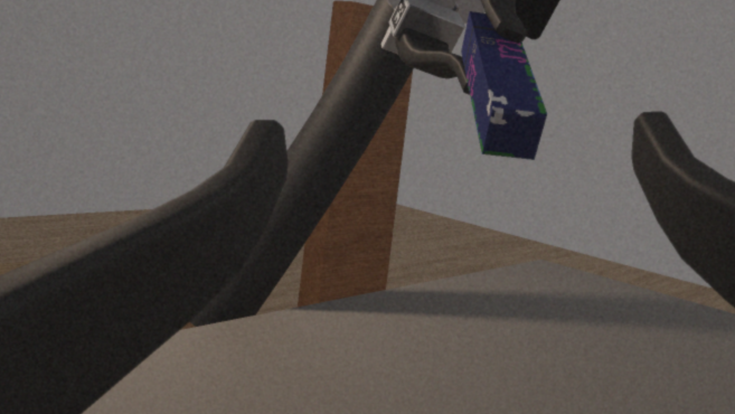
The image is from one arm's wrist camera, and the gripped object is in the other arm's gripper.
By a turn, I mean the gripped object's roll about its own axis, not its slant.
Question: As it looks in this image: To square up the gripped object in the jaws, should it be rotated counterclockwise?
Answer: No

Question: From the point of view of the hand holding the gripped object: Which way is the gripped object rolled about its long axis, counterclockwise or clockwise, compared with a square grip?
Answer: Clockwise

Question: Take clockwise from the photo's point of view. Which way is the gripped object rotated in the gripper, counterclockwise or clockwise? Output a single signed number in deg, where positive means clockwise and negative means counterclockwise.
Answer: -16

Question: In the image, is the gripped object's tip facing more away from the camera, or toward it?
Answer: Toward
